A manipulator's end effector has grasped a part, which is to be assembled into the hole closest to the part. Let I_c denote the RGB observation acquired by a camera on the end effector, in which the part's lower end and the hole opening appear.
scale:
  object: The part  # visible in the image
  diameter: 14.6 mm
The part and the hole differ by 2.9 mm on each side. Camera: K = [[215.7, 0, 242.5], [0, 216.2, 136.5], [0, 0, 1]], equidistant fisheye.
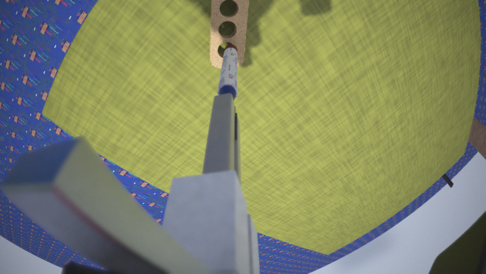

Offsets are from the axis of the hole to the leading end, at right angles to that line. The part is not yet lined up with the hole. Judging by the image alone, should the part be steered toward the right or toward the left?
Toward the left
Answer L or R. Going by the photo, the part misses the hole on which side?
R
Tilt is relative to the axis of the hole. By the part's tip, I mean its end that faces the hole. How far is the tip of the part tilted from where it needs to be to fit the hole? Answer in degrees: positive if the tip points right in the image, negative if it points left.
+8°
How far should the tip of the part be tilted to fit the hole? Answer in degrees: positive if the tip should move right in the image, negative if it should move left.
-8°
